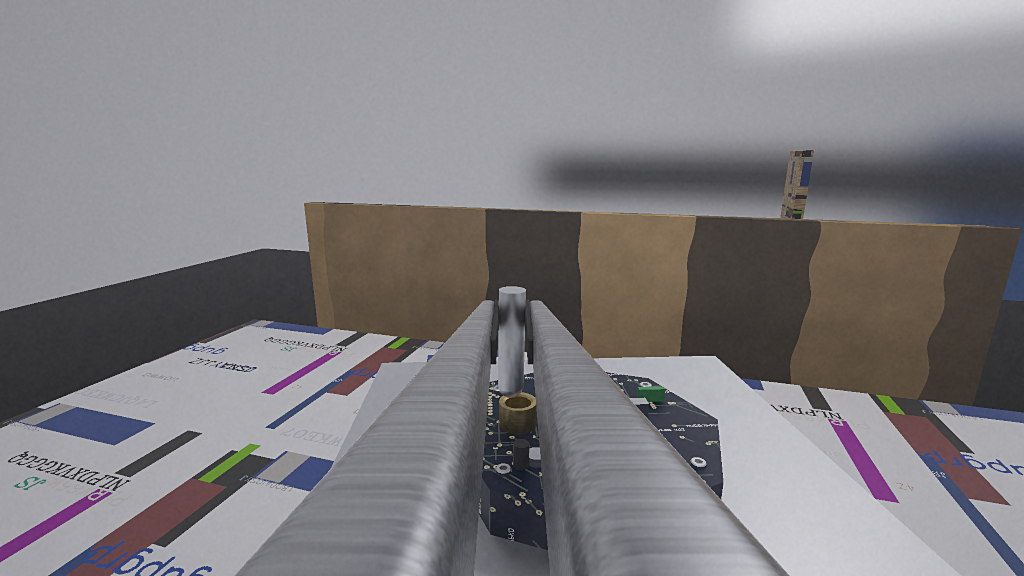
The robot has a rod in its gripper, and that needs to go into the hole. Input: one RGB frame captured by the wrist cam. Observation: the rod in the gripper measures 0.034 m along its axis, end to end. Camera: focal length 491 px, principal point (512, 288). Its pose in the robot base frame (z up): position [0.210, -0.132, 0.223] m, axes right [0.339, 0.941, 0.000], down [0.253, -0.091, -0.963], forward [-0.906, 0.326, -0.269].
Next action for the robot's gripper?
Move the rod 2 mm right and 1 mm farther from the camera. Then guide it straight in.

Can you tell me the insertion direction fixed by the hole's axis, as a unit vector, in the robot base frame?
[0.00, 0.00, -1.00]

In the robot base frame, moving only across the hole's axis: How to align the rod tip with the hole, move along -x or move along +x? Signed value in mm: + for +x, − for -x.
0

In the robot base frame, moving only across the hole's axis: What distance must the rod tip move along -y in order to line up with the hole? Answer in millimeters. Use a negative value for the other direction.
-3

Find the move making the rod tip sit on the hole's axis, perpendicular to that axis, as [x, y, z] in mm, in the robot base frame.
[-0.4, 2.6, 0.0]
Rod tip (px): (510, 396)
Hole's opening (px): (518, 401)
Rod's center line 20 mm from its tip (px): (511, 336)
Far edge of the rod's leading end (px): (510, 393)
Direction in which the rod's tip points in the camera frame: [-0.02, 0.96, 0.26]
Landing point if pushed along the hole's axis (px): (510, 403)
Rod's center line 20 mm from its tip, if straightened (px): (510, 336)
